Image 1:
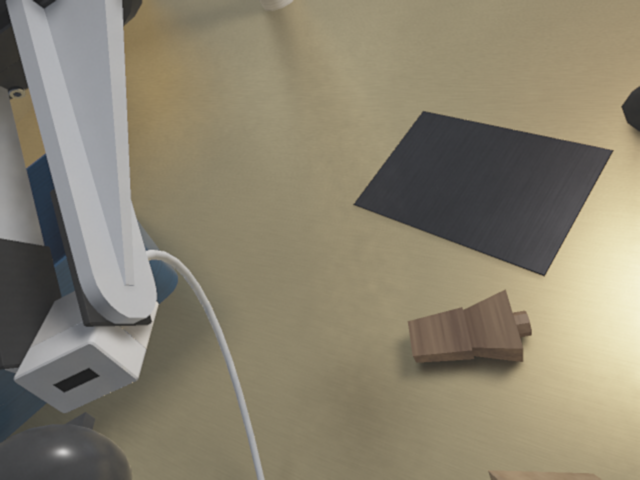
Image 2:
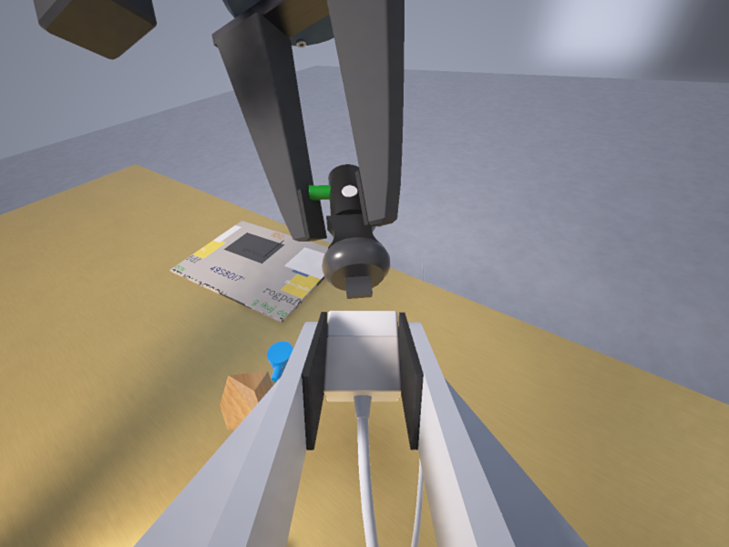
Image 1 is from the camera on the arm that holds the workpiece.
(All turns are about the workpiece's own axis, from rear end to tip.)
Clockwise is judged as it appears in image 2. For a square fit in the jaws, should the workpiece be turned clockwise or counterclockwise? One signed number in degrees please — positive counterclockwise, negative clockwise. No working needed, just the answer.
30
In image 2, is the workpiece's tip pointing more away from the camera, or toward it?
Toward
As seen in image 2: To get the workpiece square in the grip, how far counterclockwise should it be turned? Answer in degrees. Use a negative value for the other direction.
30
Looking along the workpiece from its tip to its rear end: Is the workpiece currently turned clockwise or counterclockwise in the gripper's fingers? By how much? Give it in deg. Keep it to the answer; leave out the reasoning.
Clockwise, 30 degrees
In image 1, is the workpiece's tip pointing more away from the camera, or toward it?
Away
